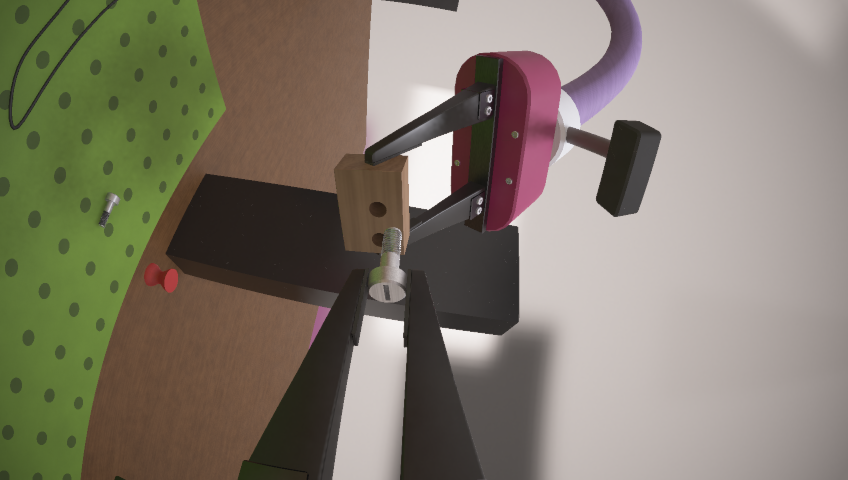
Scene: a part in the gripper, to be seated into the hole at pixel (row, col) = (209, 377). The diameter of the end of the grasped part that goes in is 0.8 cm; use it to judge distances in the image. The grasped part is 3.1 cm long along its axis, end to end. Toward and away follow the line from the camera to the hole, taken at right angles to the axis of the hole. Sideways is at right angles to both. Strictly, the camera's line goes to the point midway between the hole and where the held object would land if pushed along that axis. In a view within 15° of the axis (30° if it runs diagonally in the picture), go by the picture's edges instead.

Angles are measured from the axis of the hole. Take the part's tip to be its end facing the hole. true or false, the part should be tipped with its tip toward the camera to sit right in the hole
false
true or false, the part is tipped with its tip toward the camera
true
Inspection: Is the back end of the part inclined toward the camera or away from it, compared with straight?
The back end is inclined 8° away from the camera.
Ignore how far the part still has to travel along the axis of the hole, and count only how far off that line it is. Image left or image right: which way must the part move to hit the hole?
Image left
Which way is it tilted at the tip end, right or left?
left
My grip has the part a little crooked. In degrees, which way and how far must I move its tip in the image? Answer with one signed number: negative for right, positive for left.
-9°
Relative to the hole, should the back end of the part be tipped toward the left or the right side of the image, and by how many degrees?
Toward the left side, 9 degrees
